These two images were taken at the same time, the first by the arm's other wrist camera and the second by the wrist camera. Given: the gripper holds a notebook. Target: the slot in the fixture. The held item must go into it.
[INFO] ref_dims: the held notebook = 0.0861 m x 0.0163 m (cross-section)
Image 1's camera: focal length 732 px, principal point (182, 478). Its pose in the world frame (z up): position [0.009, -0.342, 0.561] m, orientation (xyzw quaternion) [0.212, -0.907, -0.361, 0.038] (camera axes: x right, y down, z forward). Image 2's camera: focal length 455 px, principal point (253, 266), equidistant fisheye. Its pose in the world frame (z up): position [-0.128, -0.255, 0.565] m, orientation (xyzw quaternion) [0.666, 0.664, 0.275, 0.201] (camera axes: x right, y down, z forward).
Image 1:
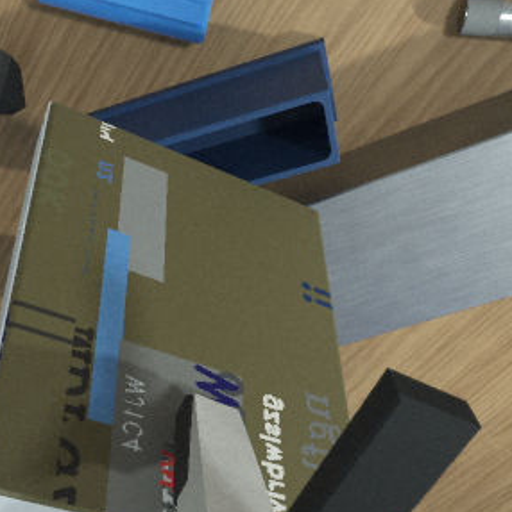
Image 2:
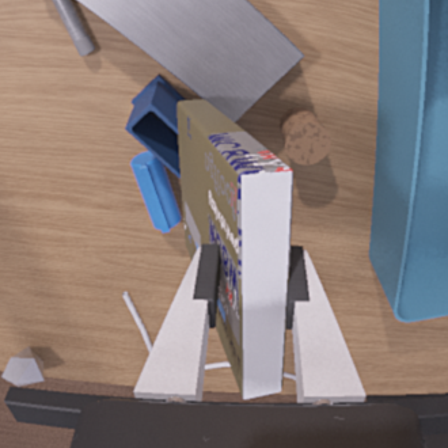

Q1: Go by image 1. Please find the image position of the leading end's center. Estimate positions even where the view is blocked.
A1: (183, 181)
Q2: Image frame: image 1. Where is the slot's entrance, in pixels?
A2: (185, 170)
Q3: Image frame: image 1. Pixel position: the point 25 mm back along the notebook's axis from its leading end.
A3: (182, 234)
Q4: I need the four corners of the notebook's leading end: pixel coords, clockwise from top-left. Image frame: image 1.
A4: (50, 100), (319, 212), (294, 248), (36, 147)
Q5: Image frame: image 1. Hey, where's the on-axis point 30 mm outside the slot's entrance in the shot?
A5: (177, 209)
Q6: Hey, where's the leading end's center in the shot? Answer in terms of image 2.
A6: (195, 176)
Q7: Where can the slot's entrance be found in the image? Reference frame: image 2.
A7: (194, 169)
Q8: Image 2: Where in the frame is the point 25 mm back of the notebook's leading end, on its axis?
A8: (203, 191)
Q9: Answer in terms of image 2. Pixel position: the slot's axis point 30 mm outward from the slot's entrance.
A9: (194, 195)
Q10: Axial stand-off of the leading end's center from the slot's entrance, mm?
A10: 8.7 mm
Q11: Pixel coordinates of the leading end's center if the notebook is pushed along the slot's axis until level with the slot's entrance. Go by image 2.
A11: (195, 169)
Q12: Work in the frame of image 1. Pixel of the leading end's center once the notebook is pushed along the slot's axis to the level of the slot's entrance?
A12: (186, 170)
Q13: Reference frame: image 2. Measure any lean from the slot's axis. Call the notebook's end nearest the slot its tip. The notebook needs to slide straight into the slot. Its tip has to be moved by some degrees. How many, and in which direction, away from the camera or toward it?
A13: 10 degrees, toward the camera.
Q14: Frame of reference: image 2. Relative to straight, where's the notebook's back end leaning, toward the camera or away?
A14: It's leaning toward the camera.
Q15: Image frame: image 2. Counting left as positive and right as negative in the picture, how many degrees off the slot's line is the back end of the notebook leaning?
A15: -10°
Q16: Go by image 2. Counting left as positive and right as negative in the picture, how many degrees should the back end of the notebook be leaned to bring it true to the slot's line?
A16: 10°
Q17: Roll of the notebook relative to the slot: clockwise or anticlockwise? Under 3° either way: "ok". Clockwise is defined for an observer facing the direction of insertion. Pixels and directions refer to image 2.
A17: Clockwise
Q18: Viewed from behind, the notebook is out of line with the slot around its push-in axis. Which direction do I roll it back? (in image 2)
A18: Counterclockwise
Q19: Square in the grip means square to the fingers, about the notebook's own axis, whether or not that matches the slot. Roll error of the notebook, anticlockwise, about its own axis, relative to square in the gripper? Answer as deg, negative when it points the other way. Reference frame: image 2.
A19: +1
